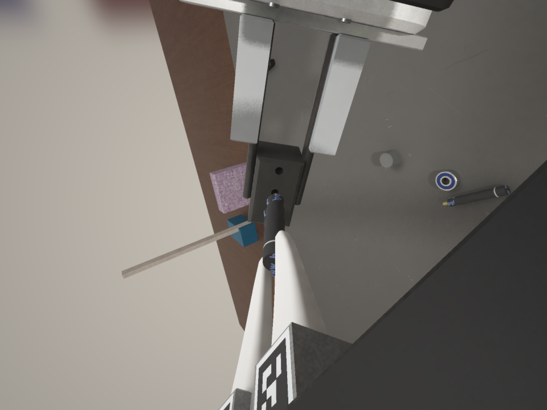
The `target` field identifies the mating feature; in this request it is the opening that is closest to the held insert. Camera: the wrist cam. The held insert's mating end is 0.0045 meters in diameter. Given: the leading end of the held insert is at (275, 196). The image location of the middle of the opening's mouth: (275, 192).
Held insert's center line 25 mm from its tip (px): (275, 216)
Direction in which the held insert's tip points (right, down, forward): [0.02, -0.46, 0.89]
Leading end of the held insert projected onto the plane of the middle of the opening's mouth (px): (275, 187)
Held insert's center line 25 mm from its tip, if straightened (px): (277, 218)

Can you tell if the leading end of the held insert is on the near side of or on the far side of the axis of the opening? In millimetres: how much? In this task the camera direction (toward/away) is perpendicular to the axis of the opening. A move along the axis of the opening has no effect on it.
4.0 mm to the near side

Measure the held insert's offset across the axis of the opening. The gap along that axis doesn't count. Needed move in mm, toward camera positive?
-4.0 mm

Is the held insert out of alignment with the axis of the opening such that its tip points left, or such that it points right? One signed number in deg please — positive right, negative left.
3

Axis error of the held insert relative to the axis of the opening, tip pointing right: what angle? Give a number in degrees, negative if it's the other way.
3

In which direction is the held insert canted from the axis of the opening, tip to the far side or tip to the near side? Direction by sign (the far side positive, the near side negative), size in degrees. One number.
3

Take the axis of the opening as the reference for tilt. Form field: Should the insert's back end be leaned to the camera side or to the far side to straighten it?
The back end should be leaned 3° to the far side.
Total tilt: 4°
